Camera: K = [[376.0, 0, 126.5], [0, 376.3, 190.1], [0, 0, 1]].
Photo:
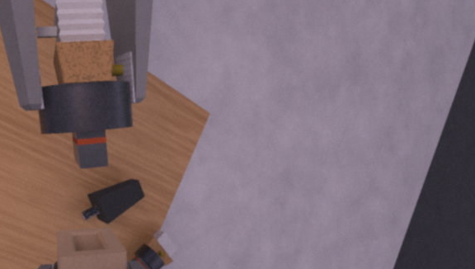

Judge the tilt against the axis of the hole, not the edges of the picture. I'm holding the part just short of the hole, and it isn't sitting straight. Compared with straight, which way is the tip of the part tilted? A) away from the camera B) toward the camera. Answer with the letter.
A
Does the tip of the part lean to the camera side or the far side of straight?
It leans to the far side, by 3.8°.
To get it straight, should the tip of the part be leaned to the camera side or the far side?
Lean it 3.8° to the camera side.
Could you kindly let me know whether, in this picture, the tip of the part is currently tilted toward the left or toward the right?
The tip is tilted toward the right.
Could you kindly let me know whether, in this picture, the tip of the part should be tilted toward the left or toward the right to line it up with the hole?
The tip should be tilted toward the left.
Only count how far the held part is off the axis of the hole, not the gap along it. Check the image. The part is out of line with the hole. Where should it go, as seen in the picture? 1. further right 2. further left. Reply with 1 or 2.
2
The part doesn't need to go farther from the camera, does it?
Yes, it does.
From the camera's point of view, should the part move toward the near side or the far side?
Toward the far side.
